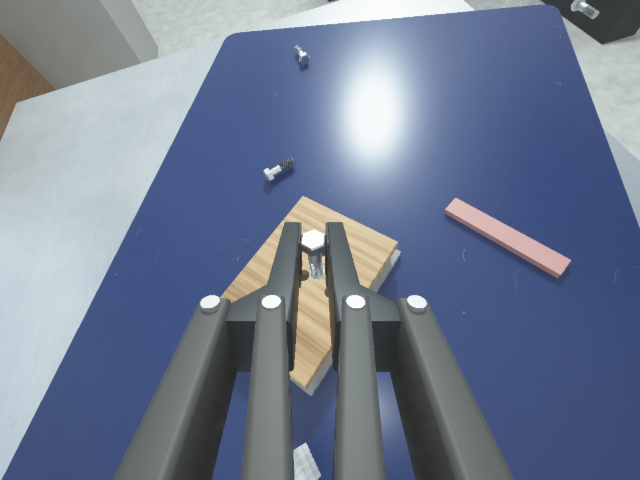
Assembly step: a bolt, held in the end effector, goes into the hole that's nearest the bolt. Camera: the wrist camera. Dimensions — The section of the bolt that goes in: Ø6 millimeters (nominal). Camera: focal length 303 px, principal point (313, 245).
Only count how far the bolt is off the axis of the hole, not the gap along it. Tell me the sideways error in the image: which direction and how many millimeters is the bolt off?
Left, 3.4 mm
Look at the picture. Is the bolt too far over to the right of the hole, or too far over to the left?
left
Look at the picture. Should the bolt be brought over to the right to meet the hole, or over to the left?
right
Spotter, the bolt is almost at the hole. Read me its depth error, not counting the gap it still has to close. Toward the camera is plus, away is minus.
+3.9 mm
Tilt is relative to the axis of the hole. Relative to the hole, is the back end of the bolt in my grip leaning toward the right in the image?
Yes
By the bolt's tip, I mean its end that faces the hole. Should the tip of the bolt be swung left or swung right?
It should be swung right.
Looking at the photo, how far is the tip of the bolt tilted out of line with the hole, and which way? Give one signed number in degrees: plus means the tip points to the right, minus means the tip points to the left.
-8°
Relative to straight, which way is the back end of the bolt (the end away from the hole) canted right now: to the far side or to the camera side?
Far side
